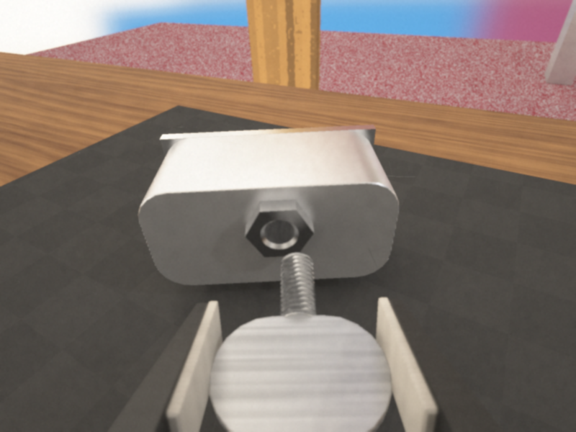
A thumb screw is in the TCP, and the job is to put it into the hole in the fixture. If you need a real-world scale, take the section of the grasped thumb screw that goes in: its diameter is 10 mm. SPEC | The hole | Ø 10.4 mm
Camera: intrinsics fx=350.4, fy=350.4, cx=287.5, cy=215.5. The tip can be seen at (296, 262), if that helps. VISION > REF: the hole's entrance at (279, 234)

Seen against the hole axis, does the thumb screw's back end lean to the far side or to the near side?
far side

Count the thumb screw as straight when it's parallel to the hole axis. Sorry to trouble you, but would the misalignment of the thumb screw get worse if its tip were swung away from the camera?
No

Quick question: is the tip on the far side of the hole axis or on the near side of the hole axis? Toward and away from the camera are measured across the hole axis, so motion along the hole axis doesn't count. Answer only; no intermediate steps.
far side

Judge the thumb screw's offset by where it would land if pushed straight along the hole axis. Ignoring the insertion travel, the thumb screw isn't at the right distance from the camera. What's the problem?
It's too far from the camera.

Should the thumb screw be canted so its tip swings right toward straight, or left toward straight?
Left
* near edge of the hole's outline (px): (278, 222)
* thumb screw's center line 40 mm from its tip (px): (300, 401)
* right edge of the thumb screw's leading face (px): (312, 262)
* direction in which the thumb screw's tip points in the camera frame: [0.00, -0.67, 0.74]
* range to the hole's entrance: 11.7 cm
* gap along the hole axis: 12.3 mm
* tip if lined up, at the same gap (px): (280, 260)
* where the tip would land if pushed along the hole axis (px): (294, 236)
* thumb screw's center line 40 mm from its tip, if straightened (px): (306, 394)
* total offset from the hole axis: 5.2 mm
